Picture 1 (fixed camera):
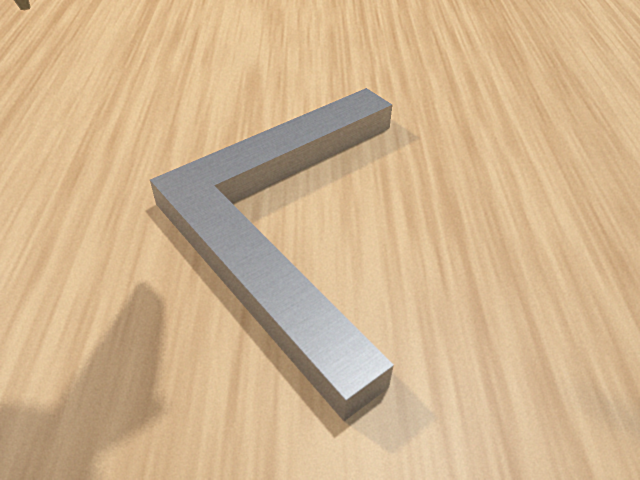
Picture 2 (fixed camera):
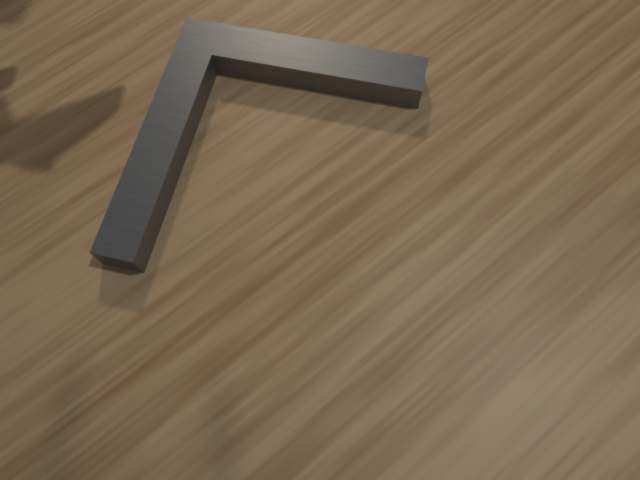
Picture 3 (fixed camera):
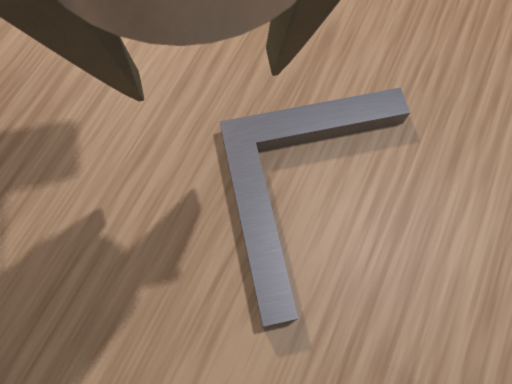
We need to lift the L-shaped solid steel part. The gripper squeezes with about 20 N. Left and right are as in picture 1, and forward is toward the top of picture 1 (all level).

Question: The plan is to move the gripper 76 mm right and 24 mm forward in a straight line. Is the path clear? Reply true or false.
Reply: true
